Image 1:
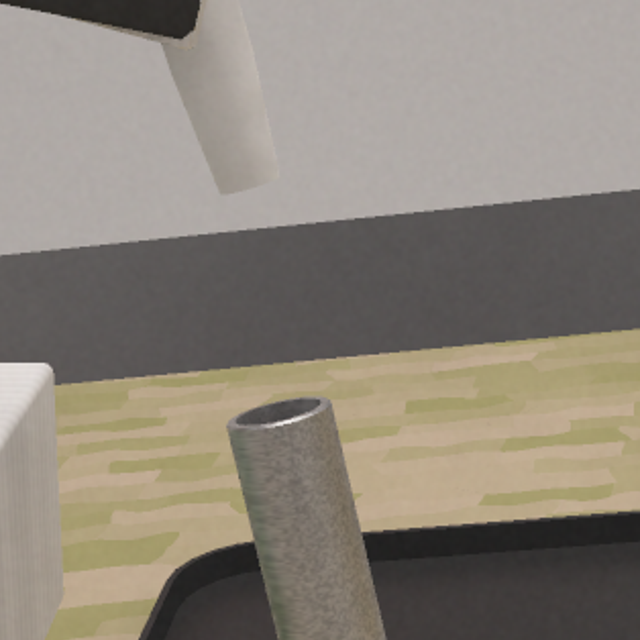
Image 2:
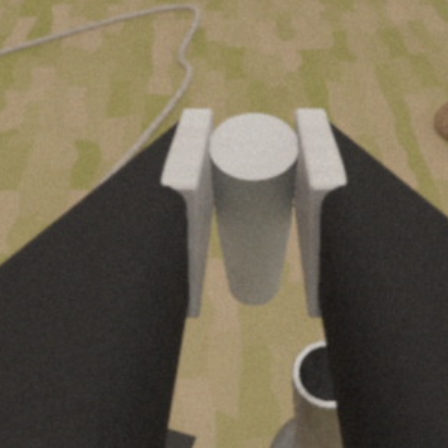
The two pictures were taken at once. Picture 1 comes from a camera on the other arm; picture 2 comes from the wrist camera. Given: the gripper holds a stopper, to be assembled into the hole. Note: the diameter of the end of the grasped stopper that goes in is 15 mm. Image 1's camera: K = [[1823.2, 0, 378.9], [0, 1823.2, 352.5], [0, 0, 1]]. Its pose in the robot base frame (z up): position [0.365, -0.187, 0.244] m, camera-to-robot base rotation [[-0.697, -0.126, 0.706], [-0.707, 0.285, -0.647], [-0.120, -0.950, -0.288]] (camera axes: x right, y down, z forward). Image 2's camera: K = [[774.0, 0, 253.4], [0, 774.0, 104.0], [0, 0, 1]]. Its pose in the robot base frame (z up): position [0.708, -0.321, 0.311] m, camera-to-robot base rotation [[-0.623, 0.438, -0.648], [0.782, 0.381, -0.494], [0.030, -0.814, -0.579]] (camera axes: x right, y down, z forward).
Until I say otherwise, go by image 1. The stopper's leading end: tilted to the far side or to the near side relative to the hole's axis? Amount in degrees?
2° to the far side
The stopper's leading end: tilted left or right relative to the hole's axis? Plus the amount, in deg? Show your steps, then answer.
Leading end at (249, 184)
20 mm back along its center line: (216, 76)
If it were straight, that would be at (224, 74)
The difference has a component of 7.7 px left
At about 5.66 px/mm, that's 7.7 / 5.66 = 1.4 mm
Its tail end leans asin(1.4 / 20) = 4° that way, so its leading end points right
=> 4° right
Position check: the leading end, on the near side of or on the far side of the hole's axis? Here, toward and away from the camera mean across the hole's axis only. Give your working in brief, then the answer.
Image 1: leading end at (249, 184), hole at (278, 411)
Image 2: leading end at (253, 283), hole at (329, 372)
Let g be the gap along the axis, d the offset away from image 1's camera, and s the offset to the right in image 1
s ≈ 4.3 mm
In image 1 it looks 40.7 mm out along the axis: 0.98 g + 0.21 d = 40.7
In image 2 it looks -16.7 mm across the axis (right is positive): -0.95 d - 0.32 s = -16.7
Solving: g = 38.1 mm, d = 16.1 mm
=> Far side
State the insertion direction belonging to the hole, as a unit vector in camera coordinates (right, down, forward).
[0.22, 0.96, 0.19]
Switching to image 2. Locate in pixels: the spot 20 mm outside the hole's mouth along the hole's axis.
(329, 328)
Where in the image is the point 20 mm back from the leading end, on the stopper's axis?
(253, 228)
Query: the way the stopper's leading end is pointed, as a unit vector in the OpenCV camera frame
[0.00, 0.71, 0.71]
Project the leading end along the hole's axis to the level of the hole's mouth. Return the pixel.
(262, 373)
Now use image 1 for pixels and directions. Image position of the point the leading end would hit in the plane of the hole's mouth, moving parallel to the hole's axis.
(297, 388)
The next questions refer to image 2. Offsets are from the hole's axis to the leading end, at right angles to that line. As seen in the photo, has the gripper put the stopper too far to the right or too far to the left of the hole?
It has put it too far to the left.
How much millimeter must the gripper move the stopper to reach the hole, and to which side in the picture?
16.7 mm to the right
